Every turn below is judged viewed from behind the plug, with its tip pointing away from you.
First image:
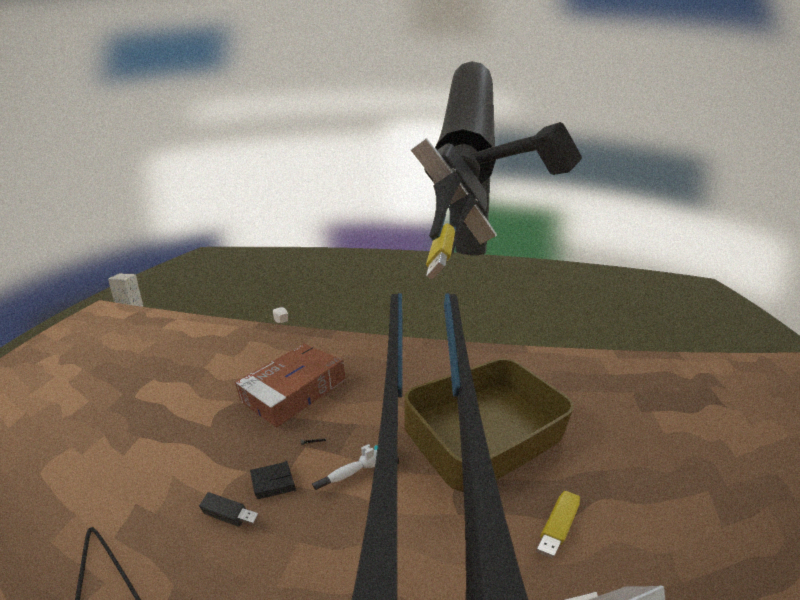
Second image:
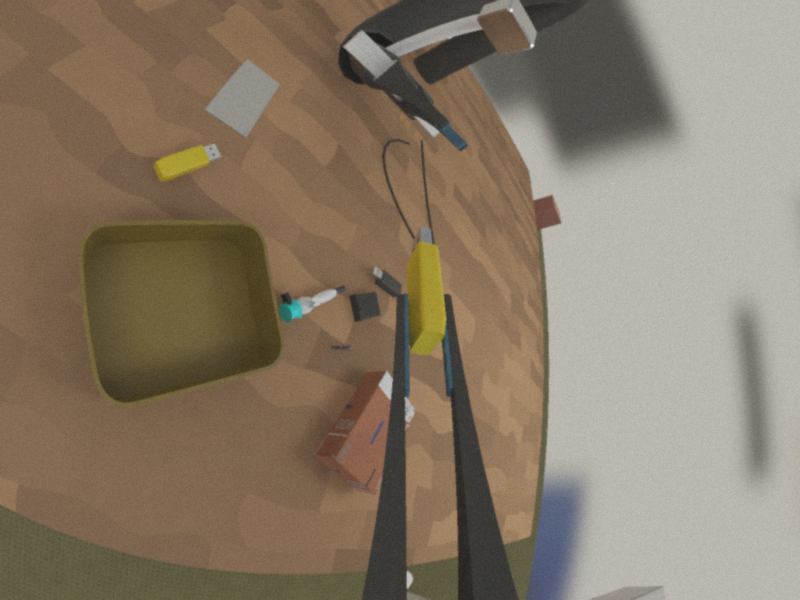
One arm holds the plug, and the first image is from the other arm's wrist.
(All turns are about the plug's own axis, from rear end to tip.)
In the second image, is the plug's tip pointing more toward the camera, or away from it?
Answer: Away
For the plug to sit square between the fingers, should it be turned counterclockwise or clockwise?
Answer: Counterclockwise
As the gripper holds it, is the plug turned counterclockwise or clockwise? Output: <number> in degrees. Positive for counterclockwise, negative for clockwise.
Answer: -18
